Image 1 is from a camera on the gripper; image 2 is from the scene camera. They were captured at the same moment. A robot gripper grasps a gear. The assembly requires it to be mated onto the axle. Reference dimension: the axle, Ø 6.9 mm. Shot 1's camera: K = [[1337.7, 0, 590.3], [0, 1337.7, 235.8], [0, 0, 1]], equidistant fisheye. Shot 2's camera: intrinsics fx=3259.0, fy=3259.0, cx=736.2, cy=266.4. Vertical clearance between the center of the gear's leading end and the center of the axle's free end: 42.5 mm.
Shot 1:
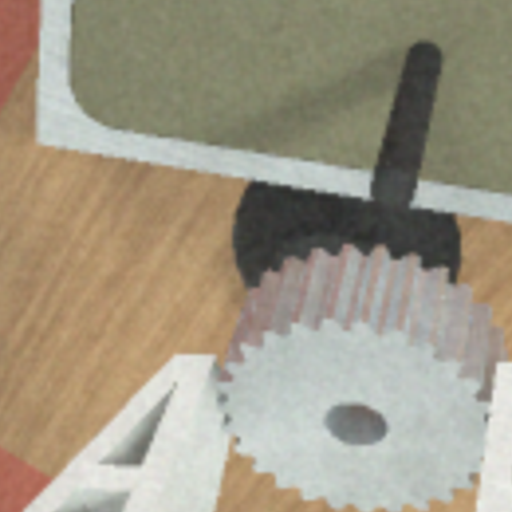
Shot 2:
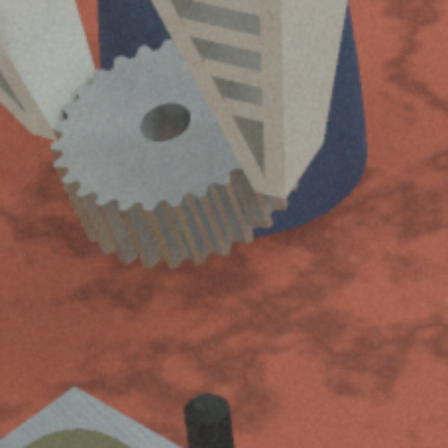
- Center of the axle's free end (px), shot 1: [391, 194]
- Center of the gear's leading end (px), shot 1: [372, 348]
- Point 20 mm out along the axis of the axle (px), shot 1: [376, 259]
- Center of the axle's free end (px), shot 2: [205, 401]
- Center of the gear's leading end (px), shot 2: [189, 180]
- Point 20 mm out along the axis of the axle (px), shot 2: [193, 298]
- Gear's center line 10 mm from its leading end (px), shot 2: [169, 132]
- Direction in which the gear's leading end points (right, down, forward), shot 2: [0.14, 0.65, 0.75]
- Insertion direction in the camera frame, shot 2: [-0.01, 0.77, 0.63]
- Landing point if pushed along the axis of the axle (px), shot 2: [216, 405]
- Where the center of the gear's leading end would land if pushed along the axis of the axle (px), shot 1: [404, 194]
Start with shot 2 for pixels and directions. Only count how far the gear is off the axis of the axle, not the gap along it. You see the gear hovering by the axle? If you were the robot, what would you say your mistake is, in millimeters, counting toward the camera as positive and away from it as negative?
+1.2 mm
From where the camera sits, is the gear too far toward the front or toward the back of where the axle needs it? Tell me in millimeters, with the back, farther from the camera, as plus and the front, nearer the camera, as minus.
-1.2 mm
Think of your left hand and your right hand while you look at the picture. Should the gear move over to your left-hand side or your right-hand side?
It should move over to the left-hand side.
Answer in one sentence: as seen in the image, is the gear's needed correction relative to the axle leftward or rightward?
Its needed correction is leftward.
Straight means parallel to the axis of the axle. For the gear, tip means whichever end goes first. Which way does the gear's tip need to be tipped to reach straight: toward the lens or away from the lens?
Toward the lens, by 8°.
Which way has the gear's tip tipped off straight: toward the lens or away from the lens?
Away from the lens, by 8°.
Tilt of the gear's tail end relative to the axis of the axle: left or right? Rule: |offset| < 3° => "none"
Left
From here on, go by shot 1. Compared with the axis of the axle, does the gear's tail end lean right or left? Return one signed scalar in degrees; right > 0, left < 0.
0
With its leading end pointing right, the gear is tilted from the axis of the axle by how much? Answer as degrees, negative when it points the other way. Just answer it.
0
